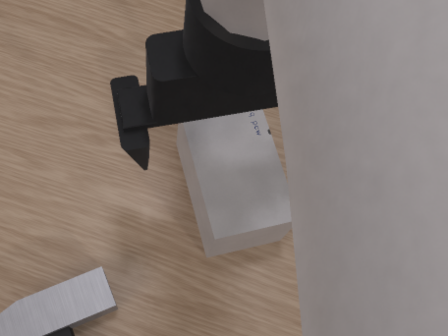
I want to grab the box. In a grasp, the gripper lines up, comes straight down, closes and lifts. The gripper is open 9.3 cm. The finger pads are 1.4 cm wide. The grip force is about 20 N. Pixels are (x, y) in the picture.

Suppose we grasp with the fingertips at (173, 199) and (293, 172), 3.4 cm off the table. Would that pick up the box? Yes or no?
Yes
